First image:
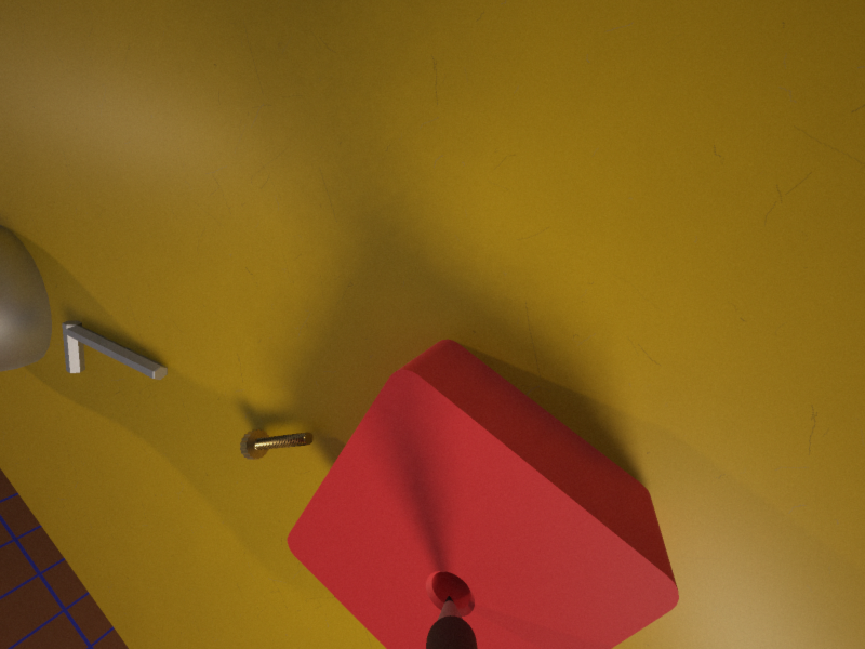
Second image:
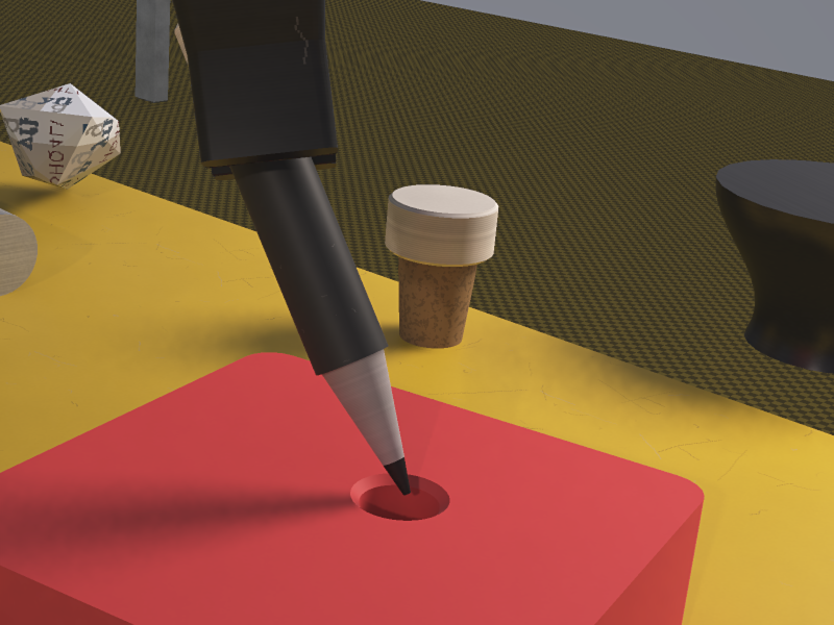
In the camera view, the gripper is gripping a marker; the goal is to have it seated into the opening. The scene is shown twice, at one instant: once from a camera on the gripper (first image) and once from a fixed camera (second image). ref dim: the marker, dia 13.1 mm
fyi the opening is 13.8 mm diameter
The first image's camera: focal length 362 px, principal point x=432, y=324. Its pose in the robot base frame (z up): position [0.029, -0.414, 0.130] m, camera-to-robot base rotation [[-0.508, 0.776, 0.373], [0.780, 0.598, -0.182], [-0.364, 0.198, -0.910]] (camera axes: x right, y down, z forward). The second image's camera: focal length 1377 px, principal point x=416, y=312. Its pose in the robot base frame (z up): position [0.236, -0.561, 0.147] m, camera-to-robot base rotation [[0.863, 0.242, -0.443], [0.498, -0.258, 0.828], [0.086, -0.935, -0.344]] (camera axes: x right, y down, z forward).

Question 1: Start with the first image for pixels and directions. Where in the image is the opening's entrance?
x=449, y=594
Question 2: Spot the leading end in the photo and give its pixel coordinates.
x=449, y=598
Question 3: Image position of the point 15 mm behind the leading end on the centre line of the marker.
x=450, y=624
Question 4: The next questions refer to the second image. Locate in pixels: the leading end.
x=407, y=493
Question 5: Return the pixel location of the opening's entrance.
x=400, y=496
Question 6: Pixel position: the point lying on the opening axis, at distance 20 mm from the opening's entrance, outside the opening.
x=410, y=387
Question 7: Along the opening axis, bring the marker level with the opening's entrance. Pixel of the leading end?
x=406, y=496
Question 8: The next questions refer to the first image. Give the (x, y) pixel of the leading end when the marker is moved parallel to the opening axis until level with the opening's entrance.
x=449, y=596
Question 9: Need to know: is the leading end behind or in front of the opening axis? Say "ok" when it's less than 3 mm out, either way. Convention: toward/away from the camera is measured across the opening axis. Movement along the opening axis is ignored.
ok
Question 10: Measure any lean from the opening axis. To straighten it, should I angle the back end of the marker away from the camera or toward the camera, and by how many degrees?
Away from the camera, 31 degrees
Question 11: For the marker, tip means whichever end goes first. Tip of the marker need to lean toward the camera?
Yes
